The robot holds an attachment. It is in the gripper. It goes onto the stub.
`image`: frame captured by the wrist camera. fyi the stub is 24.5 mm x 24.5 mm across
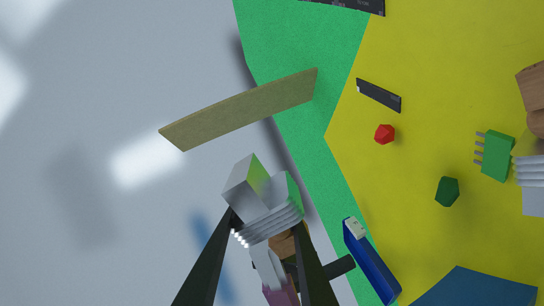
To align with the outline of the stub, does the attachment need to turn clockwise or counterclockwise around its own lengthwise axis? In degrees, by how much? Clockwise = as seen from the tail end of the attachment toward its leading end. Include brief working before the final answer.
Across its leading end, its midline runs from x=279, y=248 to x=309, y=234
Matched to the stub, that would run from x=279, y=249 to x=309, y=233
So it's rolled about 2° clockwise
Answer: 2° counterclockwise

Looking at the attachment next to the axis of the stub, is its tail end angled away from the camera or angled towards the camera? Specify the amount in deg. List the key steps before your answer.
If it were straight, the attachment would be seen about 49° from end-on
It's seen about 53° from end-on
Its tail end leans 53 - 49 = 4° away from the camera, so its leading end points towards the camera
Answer: 4° away

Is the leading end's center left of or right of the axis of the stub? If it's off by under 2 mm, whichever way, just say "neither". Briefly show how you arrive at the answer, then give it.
Leading end at x=294, y=241, stub at x=261, y=246
Gap along the axis ≈ 6.5 mm
Pushed straight on, it lands at x=296, y=246
Its miss has a component of 32.2 px right
Scale that way ≈ 1.13 px/mm
Offset = 32.2 / 1.13 = 28.5 mm
Answer: Right

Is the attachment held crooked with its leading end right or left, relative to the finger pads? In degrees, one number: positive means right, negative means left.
37

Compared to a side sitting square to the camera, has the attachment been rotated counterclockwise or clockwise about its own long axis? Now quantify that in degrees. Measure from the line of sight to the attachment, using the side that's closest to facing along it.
20° clockwise

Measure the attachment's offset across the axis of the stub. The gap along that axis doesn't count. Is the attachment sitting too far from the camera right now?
No

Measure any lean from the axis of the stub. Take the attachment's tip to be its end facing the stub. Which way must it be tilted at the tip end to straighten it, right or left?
left

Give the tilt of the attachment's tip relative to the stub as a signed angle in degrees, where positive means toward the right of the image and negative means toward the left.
+18°
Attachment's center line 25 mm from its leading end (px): x=278, y=222
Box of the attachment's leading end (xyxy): [279, 223, 312, 260]
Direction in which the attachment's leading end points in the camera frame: [0.54, 0.80, 0.25]
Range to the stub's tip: 20.2 cm
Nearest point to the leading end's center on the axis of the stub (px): x=260, y=241
